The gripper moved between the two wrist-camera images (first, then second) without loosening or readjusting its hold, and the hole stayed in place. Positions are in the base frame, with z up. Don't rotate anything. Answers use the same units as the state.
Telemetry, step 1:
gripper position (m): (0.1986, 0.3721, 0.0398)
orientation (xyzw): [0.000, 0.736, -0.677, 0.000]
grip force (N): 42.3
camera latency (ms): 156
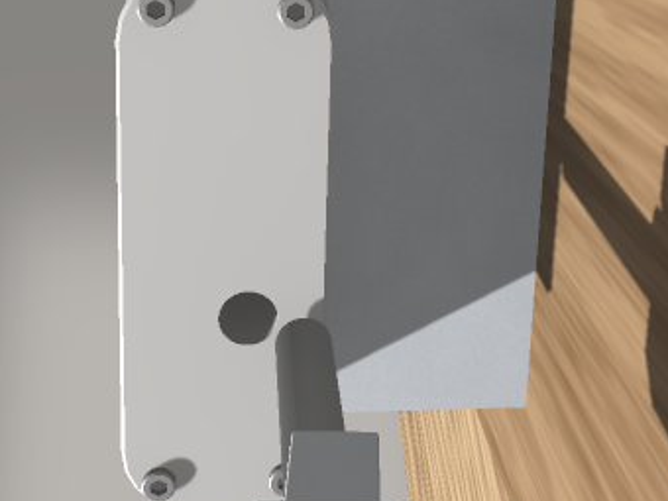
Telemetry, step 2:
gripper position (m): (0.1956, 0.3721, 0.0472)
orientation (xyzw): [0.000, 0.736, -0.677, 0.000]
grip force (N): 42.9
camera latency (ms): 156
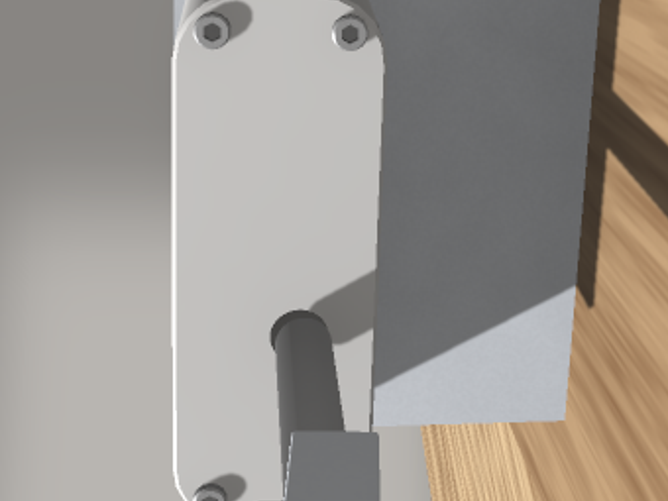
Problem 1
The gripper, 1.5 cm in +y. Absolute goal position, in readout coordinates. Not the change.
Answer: (0.1956, 0.3871, 0.0472)
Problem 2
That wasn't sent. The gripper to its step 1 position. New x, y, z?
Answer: (0.1986, 0.3721, 0.0398)
